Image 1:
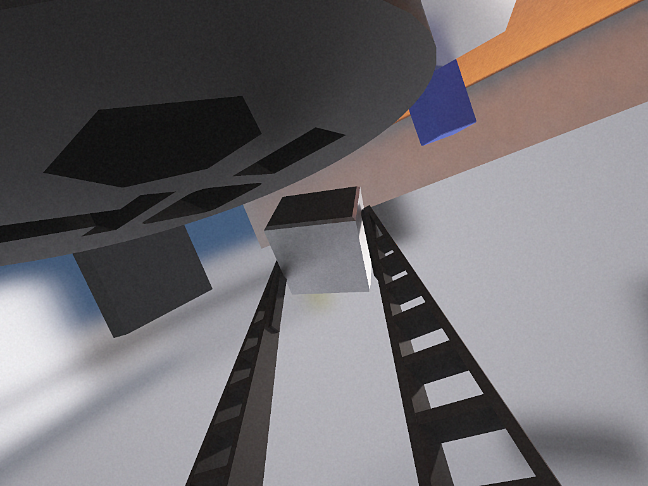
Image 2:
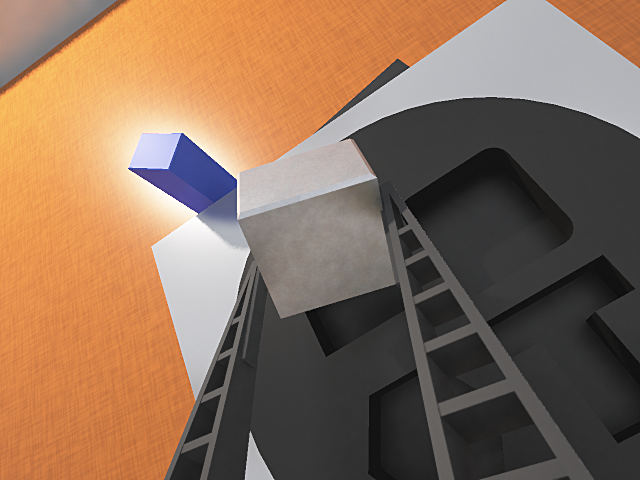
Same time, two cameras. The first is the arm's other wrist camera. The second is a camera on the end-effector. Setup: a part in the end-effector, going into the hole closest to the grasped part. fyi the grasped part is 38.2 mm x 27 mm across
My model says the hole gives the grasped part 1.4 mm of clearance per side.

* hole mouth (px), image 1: (290, 155)
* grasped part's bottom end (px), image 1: (313, 205)
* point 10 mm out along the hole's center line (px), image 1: (299, 178)
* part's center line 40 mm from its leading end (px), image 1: (333, 273)
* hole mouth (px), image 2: (353, 296)
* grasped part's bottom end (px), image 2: (331, 277)
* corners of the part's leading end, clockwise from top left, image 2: (278, 269), (371, 241), (392, 285), (285, 317)
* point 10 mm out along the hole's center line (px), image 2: (345, 290)
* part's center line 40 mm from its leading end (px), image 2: (300, 176)
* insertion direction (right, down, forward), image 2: [0.37, 0.34, 0.87]
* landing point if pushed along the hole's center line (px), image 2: (351, 292)
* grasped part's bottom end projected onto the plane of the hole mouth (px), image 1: (293, 155)

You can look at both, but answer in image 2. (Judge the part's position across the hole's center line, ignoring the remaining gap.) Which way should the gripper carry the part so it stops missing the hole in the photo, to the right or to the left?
It should carry it to the right.

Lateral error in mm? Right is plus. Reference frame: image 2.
-1 mm

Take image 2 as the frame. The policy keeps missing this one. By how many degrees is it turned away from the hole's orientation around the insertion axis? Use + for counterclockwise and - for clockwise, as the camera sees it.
-7°

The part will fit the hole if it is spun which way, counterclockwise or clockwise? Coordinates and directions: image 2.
counterclockwise

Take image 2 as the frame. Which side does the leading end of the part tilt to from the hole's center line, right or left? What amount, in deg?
left, 5 degrees

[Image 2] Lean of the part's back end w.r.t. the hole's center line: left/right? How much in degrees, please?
right, 5 degrees

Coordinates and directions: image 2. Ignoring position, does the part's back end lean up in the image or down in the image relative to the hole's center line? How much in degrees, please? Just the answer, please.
up, 30 degrees

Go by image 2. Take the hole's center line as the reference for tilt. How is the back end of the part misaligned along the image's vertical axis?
Tilted up

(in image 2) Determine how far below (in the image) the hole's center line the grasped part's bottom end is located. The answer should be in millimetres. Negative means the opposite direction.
-2

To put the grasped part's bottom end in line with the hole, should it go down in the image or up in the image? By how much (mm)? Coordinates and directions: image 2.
down, 2 mm
